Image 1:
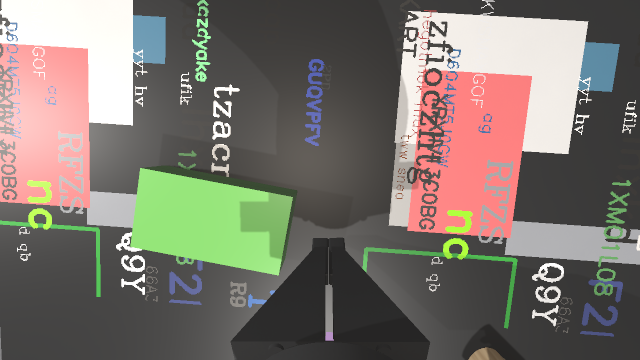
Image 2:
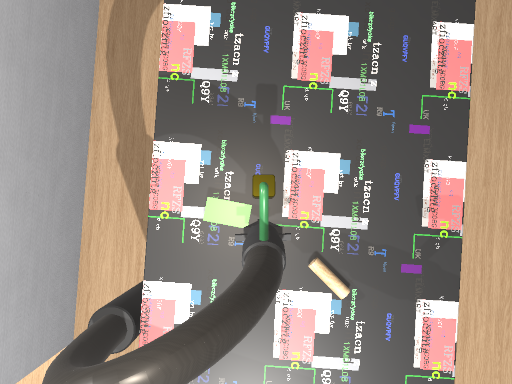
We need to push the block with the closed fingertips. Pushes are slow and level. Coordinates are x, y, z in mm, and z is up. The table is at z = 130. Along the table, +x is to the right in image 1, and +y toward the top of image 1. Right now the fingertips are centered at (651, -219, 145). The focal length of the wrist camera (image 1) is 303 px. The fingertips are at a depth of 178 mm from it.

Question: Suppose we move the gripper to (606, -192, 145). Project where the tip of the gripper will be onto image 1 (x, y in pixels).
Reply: (250, 196)

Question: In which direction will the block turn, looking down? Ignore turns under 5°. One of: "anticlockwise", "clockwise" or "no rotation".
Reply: anticlockwise

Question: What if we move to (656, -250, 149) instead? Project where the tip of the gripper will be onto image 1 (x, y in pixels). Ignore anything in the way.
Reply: (336, 296)
